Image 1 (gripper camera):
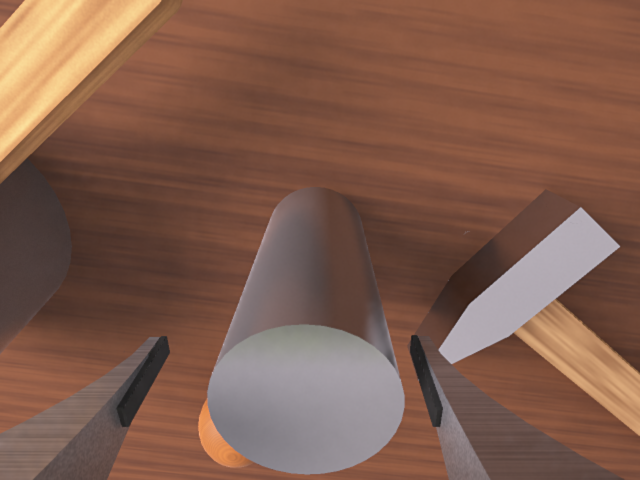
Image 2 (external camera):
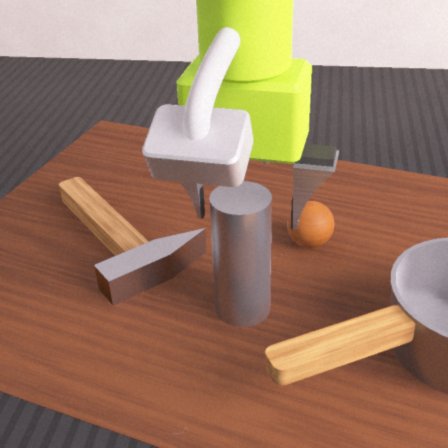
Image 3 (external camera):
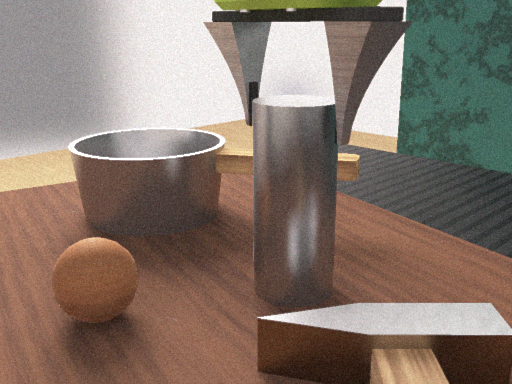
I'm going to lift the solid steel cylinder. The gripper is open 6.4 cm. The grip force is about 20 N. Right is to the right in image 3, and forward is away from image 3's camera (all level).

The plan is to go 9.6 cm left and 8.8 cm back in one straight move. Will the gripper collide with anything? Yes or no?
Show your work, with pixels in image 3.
Path of the gripper's tip: [293, 133] to [54, 179]
Height above the table: 8.7 cm to 8.7 cm
Nothing is in the way.
Answer: No
